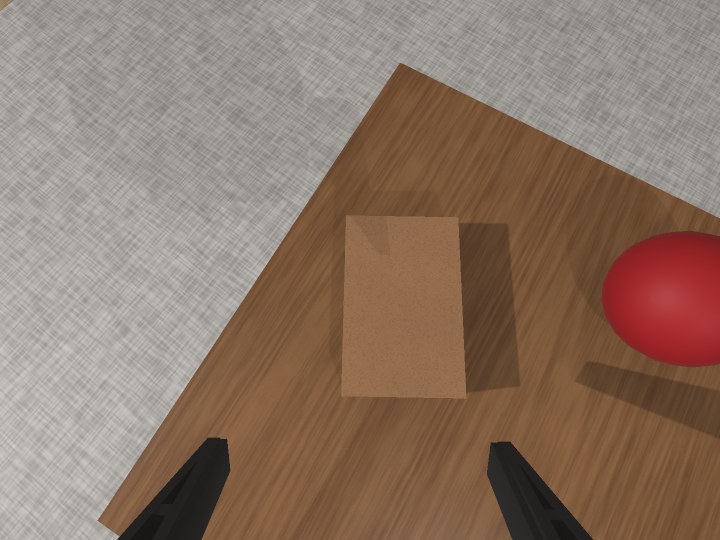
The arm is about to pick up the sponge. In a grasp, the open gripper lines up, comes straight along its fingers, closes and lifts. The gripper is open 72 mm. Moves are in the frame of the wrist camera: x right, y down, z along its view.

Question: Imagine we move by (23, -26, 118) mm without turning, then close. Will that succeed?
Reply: Yes.

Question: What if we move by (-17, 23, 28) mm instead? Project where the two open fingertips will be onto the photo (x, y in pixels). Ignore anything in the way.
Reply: (207, 480) and (413, 483)

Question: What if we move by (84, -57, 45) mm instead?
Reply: (481, 255) and (664, 257)
